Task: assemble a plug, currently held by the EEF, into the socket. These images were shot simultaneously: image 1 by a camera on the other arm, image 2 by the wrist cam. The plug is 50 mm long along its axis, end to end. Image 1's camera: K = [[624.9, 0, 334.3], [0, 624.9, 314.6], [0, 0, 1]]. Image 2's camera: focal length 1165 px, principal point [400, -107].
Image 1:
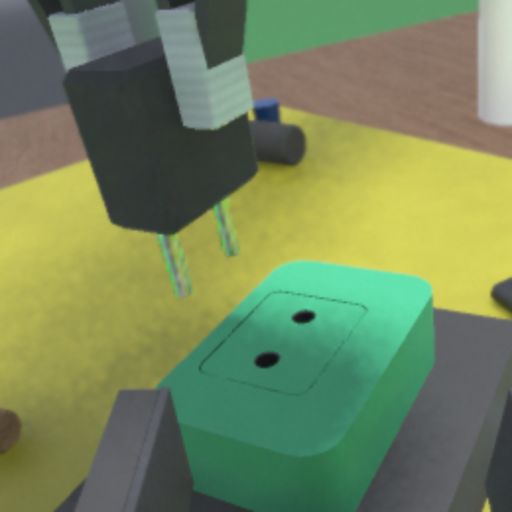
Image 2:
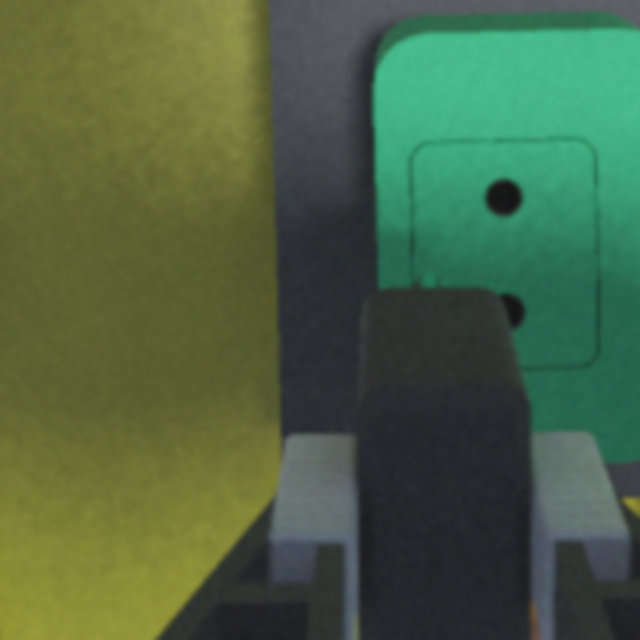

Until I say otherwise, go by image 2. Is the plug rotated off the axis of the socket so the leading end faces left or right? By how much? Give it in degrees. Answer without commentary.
0°

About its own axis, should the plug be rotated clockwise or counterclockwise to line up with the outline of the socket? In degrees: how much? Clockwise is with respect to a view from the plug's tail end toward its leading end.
Counterclockwise, 1°

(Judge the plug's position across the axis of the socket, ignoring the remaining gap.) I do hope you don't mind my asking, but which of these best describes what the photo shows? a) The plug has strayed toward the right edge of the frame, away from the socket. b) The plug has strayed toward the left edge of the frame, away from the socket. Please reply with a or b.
b

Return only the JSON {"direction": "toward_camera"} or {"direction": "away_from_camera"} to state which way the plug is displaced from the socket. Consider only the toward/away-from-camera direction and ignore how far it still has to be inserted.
{"direction": "away_from_camera"}

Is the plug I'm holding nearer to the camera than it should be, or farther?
It's farther than it should be.
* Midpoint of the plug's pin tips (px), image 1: [209, 272]
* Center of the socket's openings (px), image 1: [286, 337]
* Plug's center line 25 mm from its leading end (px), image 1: [182, 172]
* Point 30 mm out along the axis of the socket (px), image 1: [265, 231]
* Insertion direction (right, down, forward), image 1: [0.12, 0.82, 0.56]
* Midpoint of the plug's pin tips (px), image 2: [427, 350]
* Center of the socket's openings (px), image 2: [505, 255]
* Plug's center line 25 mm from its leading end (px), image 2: [435, 434]
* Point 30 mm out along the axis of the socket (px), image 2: [526, 327]
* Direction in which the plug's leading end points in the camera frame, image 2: [-0.01, -0.02, 1.00]
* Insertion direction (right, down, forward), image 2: [-0.01, -0.02, 1.00]
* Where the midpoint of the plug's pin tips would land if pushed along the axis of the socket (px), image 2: [423, 297]
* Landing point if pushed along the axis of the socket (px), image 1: [227, 342]
